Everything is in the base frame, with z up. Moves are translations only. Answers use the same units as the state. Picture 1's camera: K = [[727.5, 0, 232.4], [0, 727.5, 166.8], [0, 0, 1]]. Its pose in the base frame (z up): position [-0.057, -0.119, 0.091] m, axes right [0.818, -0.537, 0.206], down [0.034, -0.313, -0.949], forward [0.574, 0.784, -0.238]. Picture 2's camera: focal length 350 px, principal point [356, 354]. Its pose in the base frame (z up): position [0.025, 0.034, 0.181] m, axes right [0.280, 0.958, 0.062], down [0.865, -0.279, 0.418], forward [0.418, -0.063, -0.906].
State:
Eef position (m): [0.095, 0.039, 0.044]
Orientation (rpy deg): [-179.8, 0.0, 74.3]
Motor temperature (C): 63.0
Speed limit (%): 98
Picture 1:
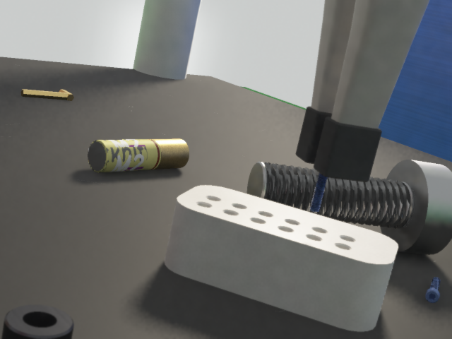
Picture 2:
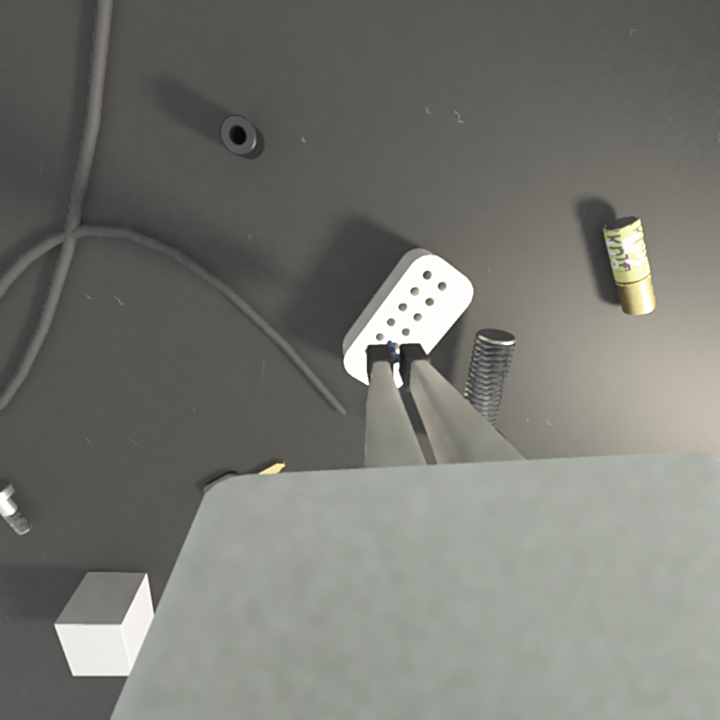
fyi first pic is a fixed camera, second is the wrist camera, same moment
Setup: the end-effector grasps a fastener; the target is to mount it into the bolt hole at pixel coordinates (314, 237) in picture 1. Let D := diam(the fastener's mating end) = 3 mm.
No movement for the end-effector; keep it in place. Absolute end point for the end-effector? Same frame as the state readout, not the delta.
[0.095, 0.039, 0.044]
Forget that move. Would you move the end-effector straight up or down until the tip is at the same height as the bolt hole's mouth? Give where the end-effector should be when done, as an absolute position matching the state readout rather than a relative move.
[0.095, 0.039, 0.036]
